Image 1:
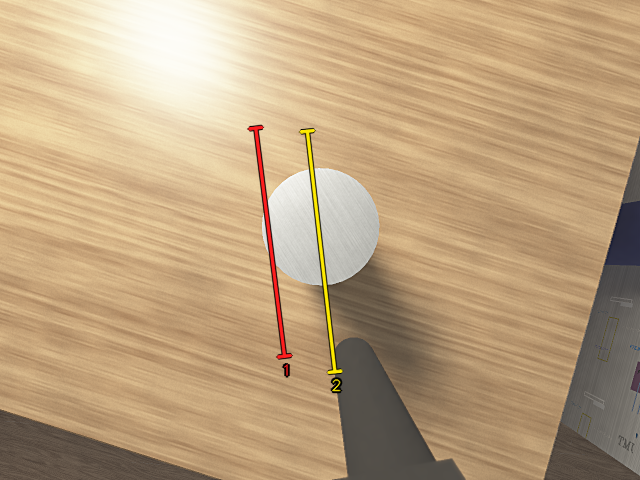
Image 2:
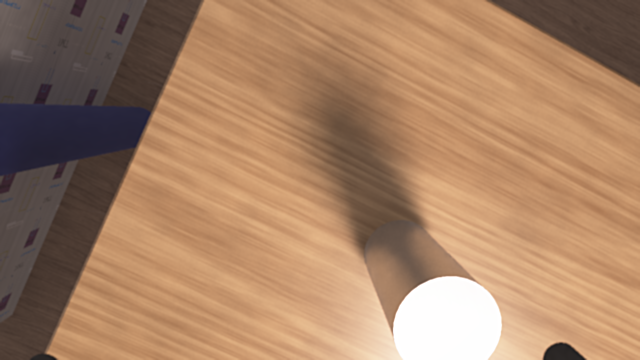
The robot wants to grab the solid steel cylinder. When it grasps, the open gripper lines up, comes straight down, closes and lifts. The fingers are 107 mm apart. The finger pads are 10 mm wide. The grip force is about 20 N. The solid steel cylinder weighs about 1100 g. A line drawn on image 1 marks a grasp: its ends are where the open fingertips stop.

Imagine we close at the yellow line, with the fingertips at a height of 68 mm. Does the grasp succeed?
Yes
